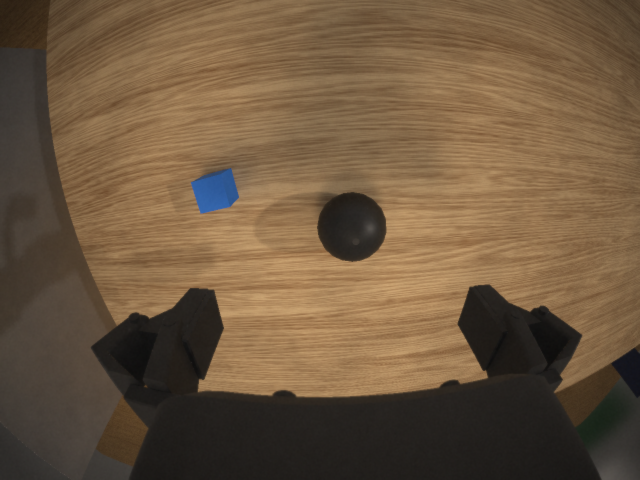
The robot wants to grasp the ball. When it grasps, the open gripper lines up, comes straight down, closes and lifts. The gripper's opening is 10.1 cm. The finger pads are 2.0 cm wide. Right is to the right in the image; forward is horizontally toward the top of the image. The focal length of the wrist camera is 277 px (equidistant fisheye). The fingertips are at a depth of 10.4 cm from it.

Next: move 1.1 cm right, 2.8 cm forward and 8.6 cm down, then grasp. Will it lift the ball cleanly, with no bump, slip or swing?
No.
